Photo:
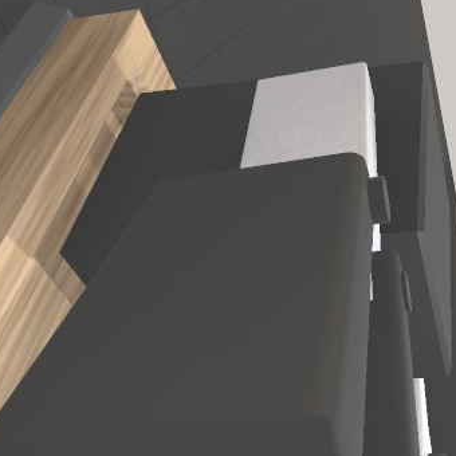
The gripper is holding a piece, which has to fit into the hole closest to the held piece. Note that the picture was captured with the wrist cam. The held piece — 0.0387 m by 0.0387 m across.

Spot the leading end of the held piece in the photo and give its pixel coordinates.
(146, 237)
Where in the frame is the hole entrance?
(148, 236)
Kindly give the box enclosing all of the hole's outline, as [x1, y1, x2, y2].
[44, 77, 213, 395]
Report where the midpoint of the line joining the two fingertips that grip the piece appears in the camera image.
(347, 196)
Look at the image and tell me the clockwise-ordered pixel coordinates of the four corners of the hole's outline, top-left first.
(137, 77), (213, 225), (160, 395), (44, 254)
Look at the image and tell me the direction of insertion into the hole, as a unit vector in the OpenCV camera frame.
[-0.97, 0.07, 0.21]
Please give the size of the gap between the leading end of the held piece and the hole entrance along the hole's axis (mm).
0 mm
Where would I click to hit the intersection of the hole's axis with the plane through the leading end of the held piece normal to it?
(149, 236)
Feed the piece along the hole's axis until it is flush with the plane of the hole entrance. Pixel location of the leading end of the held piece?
(145, 237)
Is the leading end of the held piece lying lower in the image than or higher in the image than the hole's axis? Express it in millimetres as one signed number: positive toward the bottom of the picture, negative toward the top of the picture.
0
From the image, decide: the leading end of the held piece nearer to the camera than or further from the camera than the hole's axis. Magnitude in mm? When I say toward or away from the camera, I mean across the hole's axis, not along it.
nearer, 1 mm
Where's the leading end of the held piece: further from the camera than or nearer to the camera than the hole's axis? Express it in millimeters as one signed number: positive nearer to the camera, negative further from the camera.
+1
